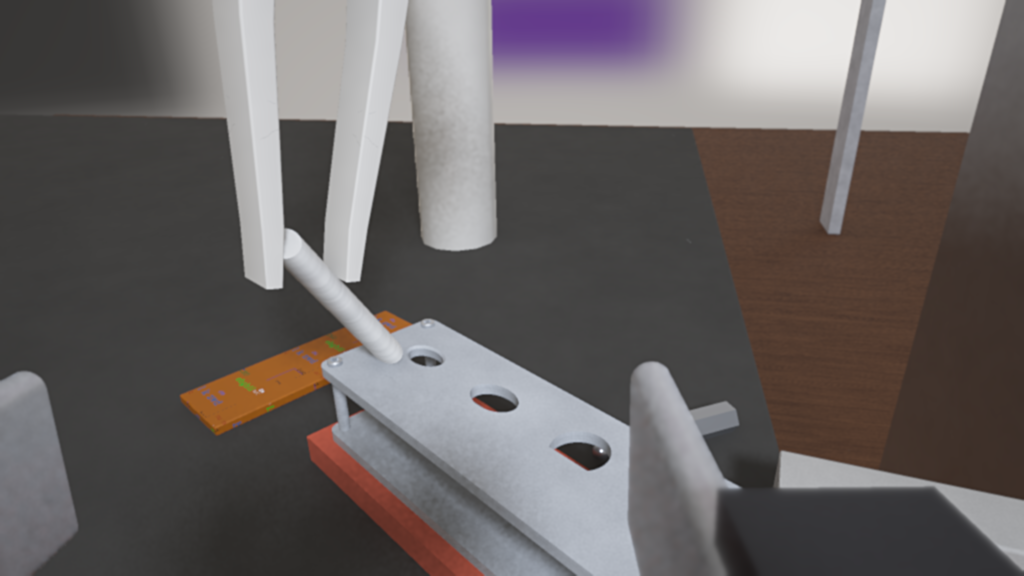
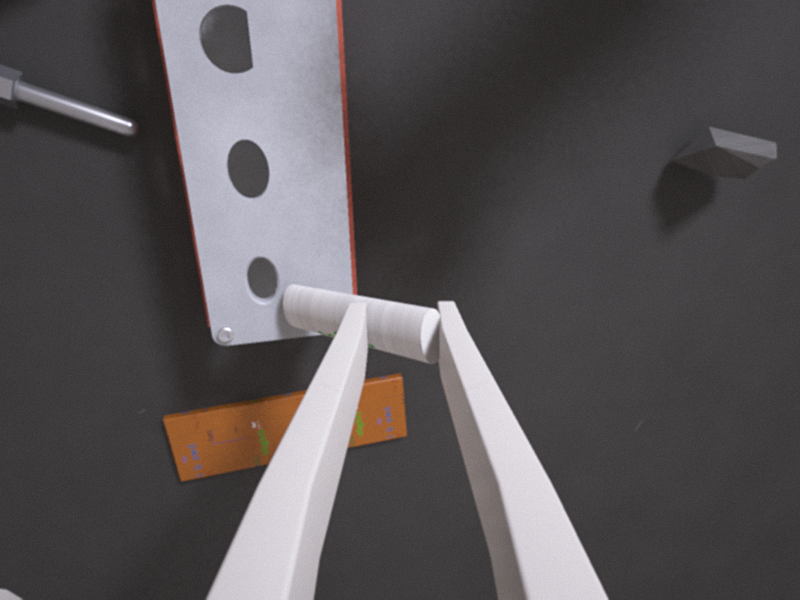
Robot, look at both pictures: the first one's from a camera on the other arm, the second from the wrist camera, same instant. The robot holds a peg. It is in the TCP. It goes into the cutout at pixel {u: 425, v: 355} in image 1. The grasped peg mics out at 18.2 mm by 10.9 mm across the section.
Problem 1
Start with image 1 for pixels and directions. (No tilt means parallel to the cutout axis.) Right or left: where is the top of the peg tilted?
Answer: left
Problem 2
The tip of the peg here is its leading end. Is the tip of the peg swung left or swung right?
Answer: It's swung right.
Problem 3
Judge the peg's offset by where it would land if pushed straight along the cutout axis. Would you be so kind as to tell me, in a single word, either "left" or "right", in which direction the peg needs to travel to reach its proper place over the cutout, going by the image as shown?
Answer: right
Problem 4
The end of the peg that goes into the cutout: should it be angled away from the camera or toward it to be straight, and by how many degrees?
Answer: Toward the camera, 26°
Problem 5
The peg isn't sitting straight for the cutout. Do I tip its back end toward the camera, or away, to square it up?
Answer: Away
